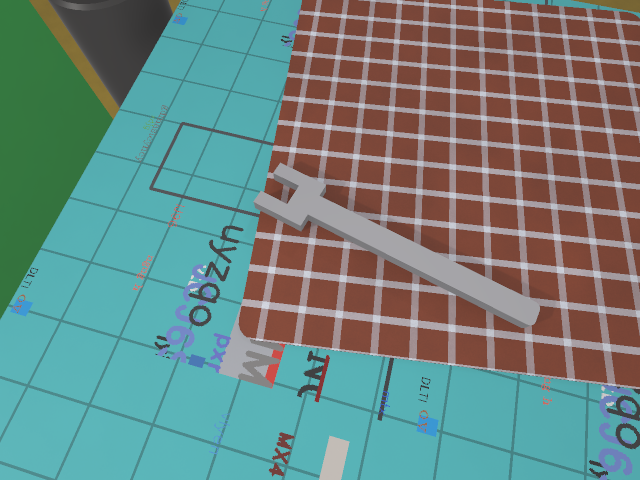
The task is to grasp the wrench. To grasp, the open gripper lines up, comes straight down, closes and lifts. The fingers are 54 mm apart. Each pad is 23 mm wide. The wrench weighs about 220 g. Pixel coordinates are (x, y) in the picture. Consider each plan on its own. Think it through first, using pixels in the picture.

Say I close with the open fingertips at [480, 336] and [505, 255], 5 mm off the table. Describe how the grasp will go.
Way in: clear.
The fingers overlap it by 4 mm from their tips.
Width at the pads: 15 mm
Once gripped, the pads press on it head-on.
Weight: about 220 g
Center of mass: [380, 241], 74 mm horizontally from the middle of where it's gripped
The pads can hold that.
Answer: It's held firmly, and lifts cleanly.

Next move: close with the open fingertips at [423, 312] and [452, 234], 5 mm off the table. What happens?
Way in: clear.
The fingers overlap it by 4 mm from their tips.
Width at the pads: 16 mm
Once gripped, the pads press on it head-on.
Weight: about 220 g
Center of mass: [380, 241], 40 mm horizontally from the middle of where it's gripped
The pads can hold that.
Answer: It's held firmly, and lifts cleanly.

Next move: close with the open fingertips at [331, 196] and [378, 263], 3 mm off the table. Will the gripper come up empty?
Way in: a finger hits the wrench at [314, 191].
Answer: Yes.

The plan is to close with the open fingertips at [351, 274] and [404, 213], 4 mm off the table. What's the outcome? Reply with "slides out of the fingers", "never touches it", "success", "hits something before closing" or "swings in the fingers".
Way in: clear.
The fingers overlap it by 5 mm from their tips.
They meet a corner or a slope.
That's too steep for friction to hold.
Answer: slides out of the fingers

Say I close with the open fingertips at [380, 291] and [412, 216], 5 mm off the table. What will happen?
Way in: clear.
The fingers overlap it by 4 mm from their tips.
Width at the pads: 15 mm
Once gripped, the pads press on it head-on.
Weight: about 220 g
Center of mass: [380, 241], 13 mm horizontally from the middle of where it's gripped
The pads can hold that.
Answer: It's held firmly, and lifts cleanly.
